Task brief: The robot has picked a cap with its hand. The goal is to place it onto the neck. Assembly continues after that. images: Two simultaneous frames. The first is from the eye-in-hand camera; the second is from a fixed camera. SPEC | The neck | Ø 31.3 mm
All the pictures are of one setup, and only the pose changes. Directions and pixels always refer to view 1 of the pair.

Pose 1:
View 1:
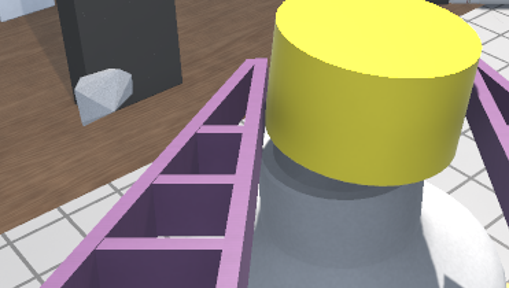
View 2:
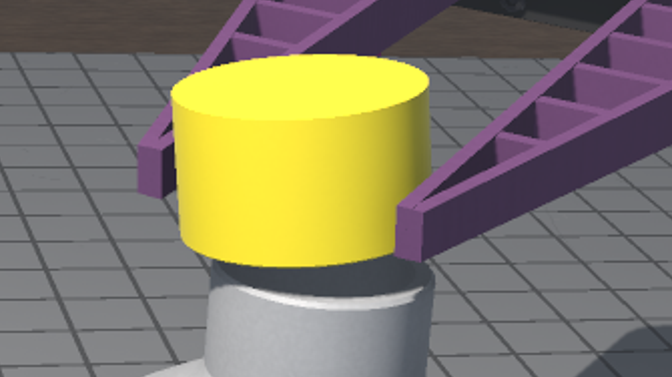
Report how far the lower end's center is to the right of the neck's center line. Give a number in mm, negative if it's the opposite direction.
3.3
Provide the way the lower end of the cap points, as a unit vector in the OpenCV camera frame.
[-0.12, 0.88, 0.47]

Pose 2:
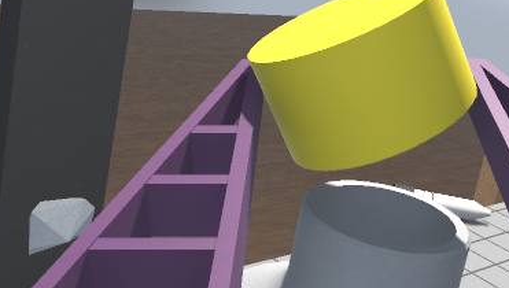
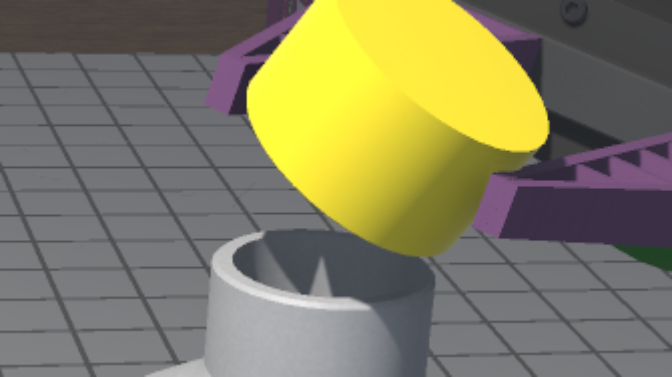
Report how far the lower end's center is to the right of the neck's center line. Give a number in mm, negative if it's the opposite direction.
-4.5
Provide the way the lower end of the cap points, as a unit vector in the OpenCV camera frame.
[0.38, 0.89, 0.25]

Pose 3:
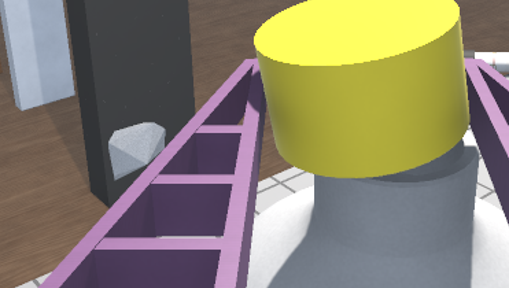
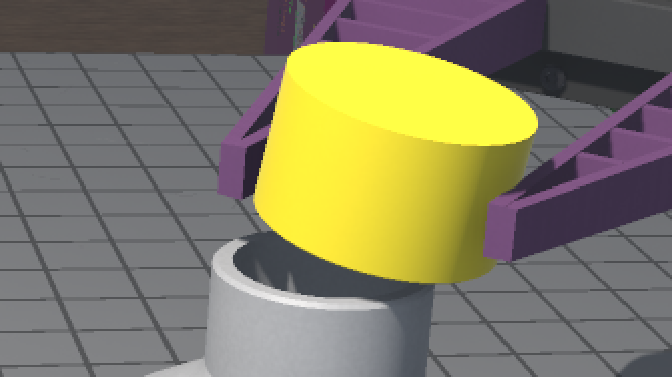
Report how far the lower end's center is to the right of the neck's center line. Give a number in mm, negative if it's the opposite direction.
-4.7
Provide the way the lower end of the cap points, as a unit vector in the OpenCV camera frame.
[0.17, 0.90, 0.40]
